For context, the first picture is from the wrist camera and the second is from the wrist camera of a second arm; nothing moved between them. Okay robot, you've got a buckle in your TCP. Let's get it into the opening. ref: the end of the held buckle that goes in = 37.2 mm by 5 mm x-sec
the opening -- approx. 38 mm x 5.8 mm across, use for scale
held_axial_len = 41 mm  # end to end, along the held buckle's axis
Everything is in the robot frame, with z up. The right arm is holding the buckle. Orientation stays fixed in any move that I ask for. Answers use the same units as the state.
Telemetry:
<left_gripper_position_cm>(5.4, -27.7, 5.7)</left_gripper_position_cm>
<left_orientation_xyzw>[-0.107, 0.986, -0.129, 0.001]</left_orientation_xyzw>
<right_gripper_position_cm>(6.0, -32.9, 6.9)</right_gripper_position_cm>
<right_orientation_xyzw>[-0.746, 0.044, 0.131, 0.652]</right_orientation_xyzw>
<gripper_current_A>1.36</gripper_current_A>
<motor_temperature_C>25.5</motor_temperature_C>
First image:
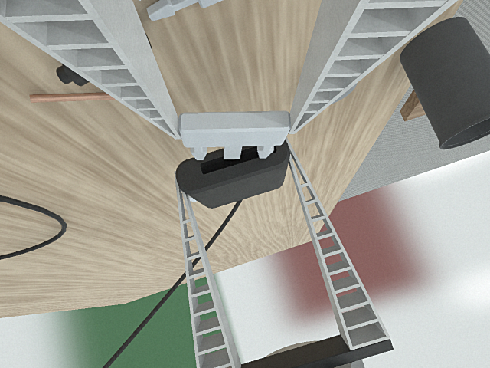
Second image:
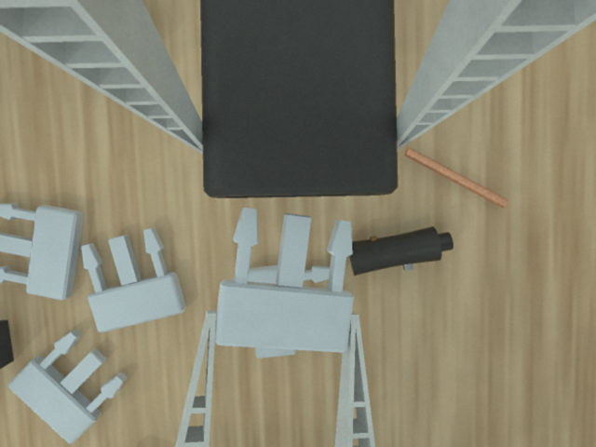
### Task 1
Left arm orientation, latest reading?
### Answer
[-0.107, 0.986, -0.129, 0.001]
